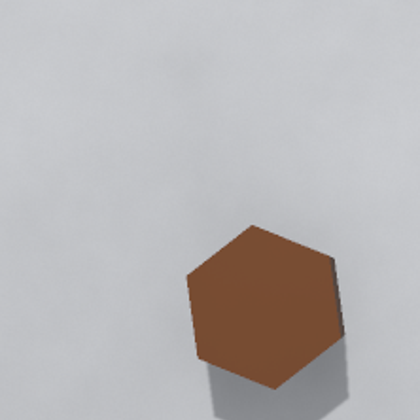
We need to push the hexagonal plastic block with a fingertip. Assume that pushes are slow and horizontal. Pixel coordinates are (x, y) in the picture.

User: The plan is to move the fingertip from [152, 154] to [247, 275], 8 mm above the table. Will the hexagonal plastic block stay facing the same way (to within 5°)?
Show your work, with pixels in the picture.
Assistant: In the picture, it goes mostly down.
The center of mass is at [268, 306].
The push's line passes through the center of mass.
Pushing down, through the center of mass, slides it with almost no turn.
Answer: Yes
